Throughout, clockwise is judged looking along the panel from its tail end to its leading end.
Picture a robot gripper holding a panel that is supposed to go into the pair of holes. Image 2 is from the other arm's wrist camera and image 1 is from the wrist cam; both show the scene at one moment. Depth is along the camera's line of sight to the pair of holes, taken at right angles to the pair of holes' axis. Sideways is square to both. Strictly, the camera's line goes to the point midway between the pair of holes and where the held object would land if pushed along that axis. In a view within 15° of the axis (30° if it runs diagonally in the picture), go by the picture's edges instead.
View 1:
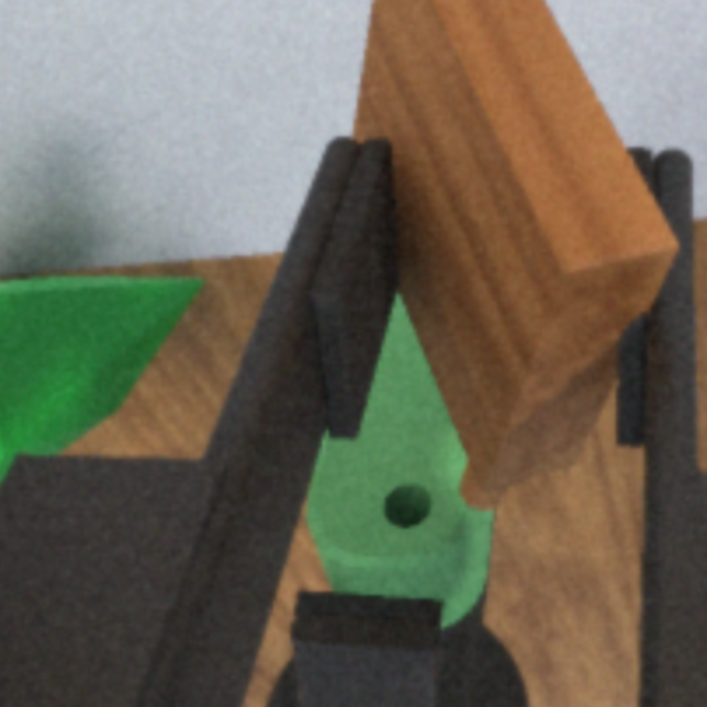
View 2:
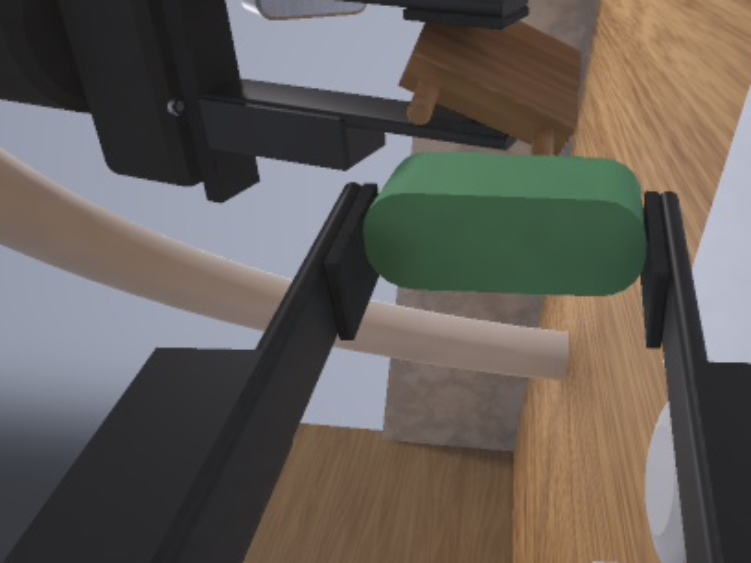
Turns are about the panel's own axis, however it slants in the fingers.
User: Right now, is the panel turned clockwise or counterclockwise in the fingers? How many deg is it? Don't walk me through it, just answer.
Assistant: 27° counterclockwise
